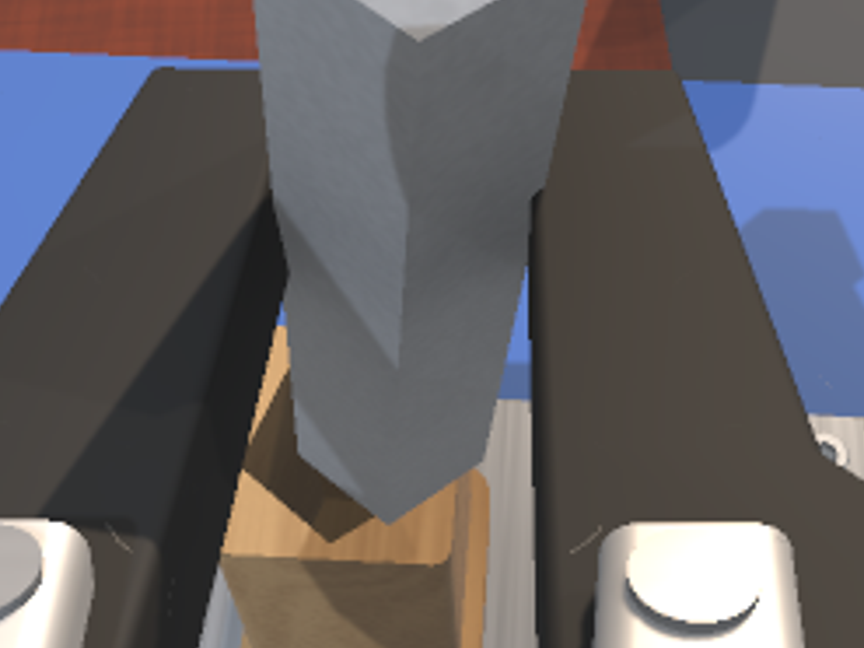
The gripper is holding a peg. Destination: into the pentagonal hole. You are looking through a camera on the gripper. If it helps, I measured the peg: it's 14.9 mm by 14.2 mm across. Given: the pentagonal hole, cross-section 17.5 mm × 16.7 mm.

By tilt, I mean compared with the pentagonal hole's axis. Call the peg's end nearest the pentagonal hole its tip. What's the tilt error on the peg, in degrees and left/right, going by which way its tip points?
3.1° left
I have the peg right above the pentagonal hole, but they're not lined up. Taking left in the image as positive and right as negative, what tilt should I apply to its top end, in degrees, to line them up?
3.1°
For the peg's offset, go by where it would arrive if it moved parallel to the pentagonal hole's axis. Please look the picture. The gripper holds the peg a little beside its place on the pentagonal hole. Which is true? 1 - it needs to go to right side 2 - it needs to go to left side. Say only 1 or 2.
2
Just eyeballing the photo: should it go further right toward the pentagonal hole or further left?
It should go further left.
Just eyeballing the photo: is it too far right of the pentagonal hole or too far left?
It's too far right.
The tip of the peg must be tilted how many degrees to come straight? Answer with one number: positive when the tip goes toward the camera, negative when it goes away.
+6.9°
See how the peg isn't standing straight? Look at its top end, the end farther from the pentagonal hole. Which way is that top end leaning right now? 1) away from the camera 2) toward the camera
2
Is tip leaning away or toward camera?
away
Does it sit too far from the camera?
No.
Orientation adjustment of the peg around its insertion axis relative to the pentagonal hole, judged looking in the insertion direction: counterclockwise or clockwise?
clockwise
